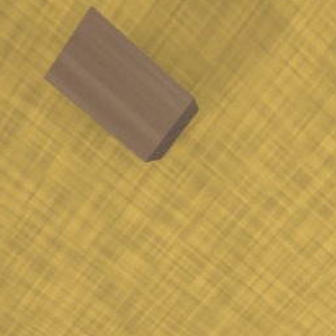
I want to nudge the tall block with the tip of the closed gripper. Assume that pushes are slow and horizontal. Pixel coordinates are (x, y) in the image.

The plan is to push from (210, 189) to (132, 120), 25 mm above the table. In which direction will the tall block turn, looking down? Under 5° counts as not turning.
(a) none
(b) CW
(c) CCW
b
